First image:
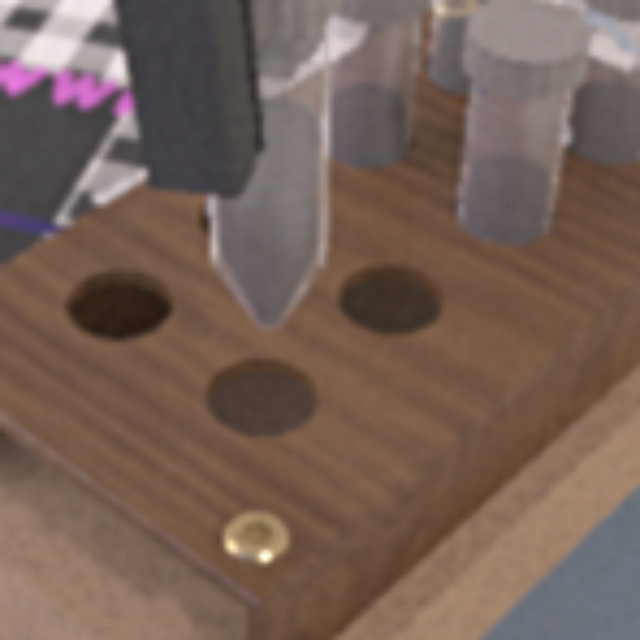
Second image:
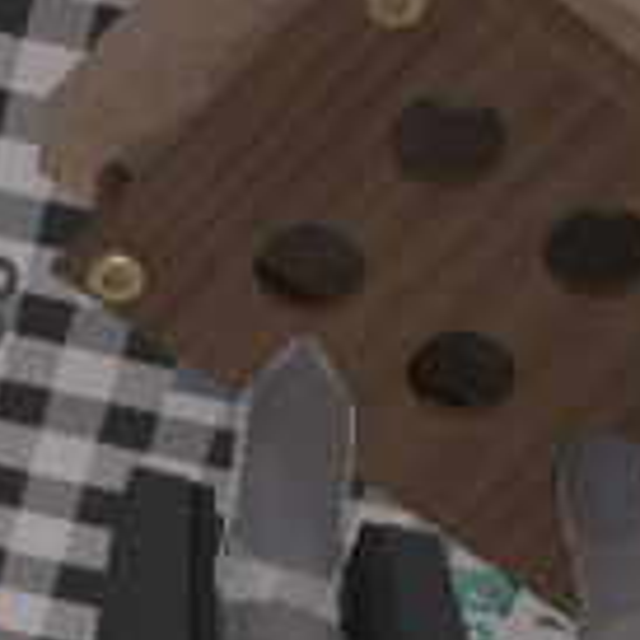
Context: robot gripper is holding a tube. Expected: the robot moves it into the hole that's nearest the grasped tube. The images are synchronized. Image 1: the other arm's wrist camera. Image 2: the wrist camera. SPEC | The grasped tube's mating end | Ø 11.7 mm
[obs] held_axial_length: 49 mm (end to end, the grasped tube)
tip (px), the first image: [269, 320]
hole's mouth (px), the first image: [262, 396]
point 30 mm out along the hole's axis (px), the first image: [266, 184]
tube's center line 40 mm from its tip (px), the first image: [266, 23]
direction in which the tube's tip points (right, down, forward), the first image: [0.01, 0.68, 0.73]
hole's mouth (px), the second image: [310, 270]
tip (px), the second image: [304, 346]
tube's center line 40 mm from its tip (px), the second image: [276, 629]
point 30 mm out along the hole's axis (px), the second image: [321, 456]
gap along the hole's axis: 12 mm
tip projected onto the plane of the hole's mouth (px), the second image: [300, 275]
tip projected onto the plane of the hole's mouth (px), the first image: [267, 403]
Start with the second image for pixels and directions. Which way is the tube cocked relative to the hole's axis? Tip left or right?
right
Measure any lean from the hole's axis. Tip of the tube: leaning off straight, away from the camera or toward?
Away
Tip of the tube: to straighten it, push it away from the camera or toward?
Toward
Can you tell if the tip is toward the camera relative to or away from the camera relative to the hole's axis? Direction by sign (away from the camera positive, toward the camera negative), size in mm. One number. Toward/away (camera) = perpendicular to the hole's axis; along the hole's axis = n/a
1
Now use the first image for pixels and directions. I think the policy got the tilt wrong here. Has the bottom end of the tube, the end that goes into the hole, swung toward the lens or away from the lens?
away
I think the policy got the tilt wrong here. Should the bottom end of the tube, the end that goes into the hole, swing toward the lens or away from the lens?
toward
